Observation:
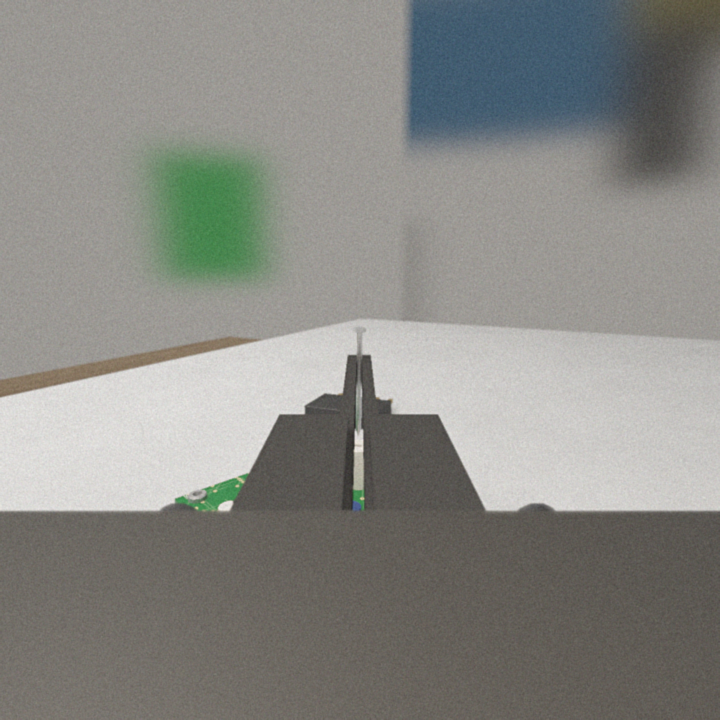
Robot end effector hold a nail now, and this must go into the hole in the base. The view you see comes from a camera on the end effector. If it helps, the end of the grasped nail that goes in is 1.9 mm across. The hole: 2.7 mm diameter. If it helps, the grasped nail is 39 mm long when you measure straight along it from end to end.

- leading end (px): (358, 436)
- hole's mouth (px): (358, 445)
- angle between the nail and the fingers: 84.0°
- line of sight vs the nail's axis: 61.1°
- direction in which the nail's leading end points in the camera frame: [-0.01, 0.95, 0.33]
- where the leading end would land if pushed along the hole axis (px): (358, 442)
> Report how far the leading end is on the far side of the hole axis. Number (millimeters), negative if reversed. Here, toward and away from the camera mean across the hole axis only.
2.1
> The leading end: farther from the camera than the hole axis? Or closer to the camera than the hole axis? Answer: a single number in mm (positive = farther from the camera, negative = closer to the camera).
2.1
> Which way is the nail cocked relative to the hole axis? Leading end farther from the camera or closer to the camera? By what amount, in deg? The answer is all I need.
farther, 7.1°
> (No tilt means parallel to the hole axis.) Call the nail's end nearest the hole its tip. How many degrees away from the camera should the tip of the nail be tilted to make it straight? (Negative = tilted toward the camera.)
-7.1°
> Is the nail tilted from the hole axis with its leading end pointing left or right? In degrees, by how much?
left, 0.8°
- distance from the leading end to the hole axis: 2.1 mm
